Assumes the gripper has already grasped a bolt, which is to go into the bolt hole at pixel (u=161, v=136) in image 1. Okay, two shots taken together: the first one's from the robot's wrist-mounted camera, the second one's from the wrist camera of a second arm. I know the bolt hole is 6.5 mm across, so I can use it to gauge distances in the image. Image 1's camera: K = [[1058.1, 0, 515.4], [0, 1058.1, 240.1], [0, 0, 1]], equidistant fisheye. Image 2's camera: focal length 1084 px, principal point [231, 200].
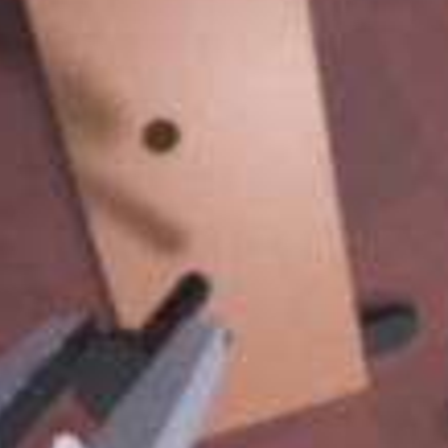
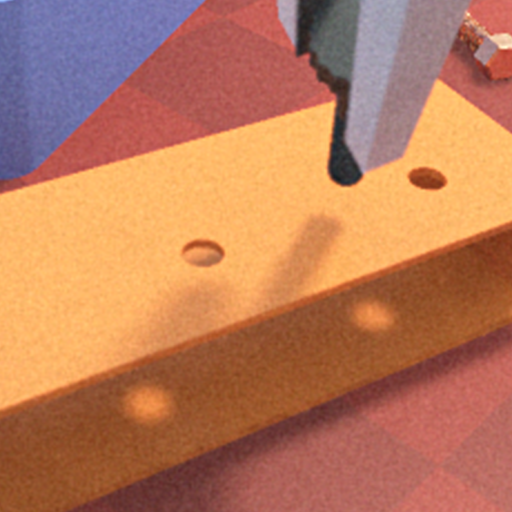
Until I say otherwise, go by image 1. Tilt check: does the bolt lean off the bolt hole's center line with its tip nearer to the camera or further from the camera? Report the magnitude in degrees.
further, 19°
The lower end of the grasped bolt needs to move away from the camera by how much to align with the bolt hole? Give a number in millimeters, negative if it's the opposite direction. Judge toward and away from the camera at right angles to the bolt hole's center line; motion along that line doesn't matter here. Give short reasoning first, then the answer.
Image 1: tip at [196, 287], bolt hole at [161, 136]
Image 2: tip at [345, 170], bolt hole at [203, 253]
Let g be the gap along the axis, d the offset away from image 1's camera, and s the offset to the right in image 1
s ≈ -1.3 mm
In image 1 it looks 25.0 mm out along the axis: 0.46 g + 0.89 d + 0.01 s = 25.0
In image 2 it looks 13.6 mm out along the axis: 0.76 g + 0.34 d + 0.54 s = 13.6
Solving: g = 8.1 mm, d = 23.9 mm
So: -23.9
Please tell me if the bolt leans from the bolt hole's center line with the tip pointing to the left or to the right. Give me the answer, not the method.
right
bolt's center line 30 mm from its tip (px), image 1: [136, 363]
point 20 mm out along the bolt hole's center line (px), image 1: [178, 198]
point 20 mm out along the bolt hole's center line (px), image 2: [208, 141]
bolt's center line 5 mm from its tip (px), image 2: [348, 155]
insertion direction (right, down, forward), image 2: [-0.05, 0.79, 0.61]
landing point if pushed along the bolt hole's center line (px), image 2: [339, 211]
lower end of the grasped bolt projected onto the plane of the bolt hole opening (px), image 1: [188, 261]
